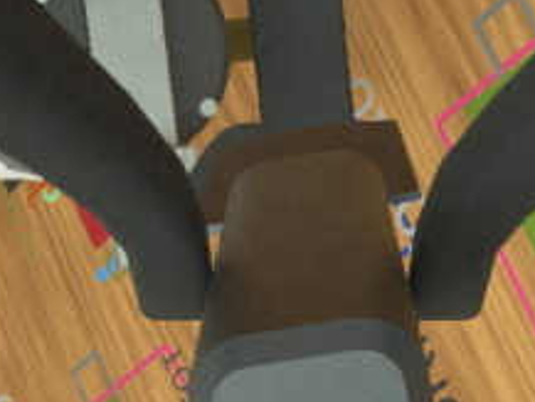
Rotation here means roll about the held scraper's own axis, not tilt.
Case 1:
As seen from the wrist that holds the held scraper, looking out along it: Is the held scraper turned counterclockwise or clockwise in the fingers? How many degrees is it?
10° counterclockwise

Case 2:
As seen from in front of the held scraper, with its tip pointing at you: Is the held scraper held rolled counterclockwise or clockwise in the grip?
Clockwise

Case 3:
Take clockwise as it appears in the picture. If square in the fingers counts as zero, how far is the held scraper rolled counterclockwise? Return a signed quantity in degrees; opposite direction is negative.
+10

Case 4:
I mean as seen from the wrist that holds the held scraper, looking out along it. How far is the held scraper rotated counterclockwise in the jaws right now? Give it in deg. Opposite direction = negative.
+10

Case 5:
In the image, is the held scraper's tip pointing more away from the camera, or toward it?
Away
